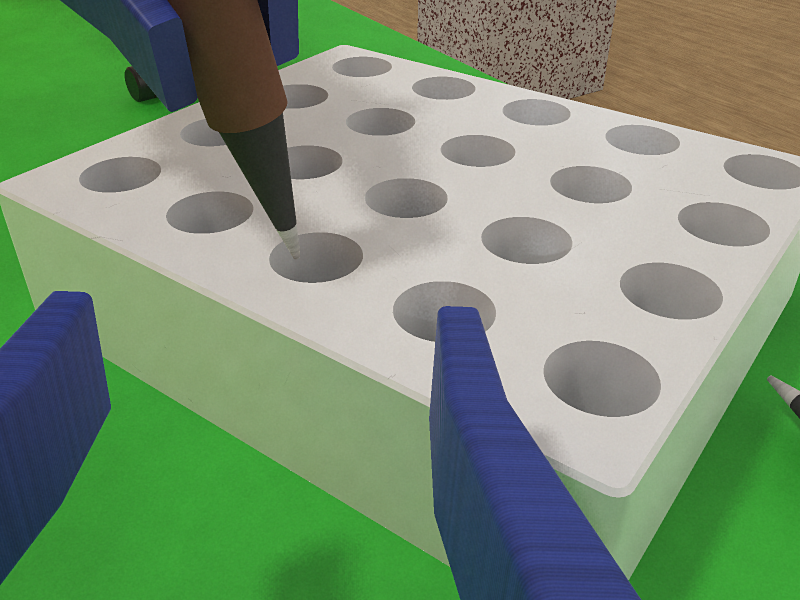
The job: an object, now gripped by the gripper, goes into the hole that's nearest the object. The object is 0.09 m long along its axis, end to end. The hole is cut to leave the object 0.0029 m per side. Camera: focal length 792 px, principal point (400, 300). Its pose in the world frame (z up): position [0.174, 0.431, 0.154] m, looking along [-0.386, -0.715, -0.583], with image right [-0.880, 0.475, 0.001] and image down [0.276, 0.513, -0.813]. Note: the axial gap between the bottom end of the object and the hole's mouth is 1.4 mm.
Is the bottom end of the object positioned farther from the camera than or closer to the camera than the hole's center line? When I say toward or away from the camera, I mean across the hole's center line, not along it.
closer

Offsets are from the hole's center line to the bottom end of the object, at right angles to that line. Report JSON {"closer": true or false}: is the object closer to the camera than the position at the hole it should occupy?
{"closer": true}

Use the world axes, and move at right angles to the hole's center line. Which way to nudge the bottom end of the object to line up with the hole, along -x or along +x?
-x

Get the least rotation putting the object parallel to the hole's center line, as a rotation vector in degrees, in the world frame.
[1, -12, 0]

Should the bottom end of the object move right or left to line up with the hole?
right

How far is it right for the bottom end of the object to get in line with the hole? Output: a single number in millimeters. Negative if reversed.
4.8

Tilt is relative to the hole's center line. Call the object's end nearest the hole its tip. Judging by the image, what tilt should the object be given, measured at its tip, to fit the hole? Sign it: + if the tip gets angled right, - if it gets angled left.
-11°

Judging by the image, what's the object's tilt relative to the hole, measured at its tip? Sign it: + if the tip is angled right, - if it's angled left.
11°

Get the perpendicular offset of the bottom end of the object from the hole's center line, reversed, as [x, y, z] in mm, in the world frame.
[-5.2, -0.2, 0.0]

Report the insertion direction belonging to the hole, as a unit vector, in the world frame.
[0.00, 0.00, -1.00]

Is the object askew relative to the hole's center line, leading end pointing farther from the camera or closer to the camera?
farther

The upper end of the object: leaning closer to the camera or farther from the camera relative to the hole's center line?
closer
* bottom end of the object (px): (296, 257)
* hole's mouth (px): (316, 256)
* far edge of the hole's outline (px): (313, 232)
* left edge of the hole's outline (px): (269, 259)
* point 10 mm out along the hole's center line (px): (313, 221)
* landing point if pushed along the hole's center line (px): (297, 262)
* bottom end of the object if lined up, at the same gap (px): (315, 251)
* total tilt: 12°
